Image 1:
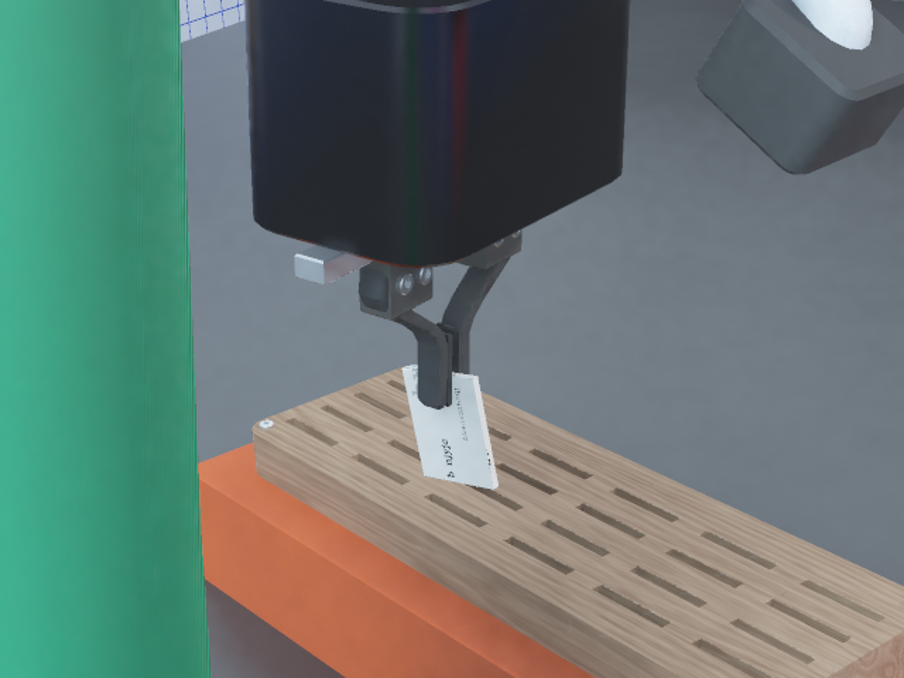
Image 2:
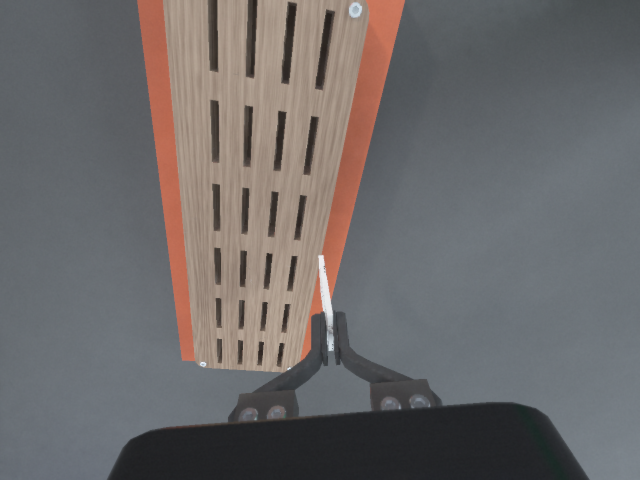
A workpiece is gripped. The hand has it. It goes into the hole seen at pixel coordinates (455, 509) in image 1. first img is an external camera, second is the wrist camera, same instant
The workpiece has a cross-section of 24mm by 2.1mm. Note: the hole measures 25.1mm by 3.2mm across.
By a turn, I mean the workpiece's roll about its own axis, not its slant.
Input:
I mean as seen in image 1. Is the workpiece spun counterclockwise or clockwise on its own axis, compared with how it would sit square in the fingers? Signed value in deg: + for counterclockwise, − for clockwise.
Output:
-3
